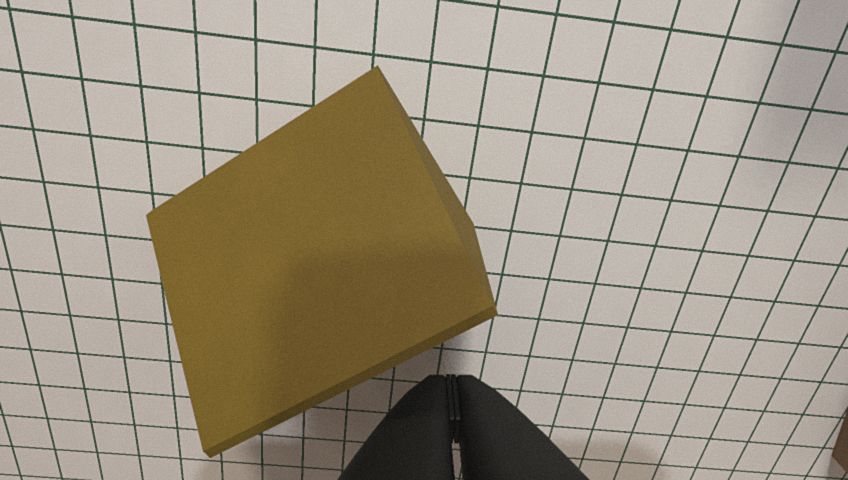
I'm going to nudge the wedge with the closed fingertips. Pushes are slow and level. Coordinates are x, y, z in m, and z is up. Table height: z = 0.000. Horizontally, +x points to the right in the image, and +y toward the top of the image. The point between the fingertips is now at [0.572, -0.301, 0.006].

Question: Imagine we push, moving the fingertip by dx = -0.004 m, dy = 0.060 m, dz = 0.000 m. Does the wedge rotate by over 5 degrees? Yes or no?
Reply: Yes
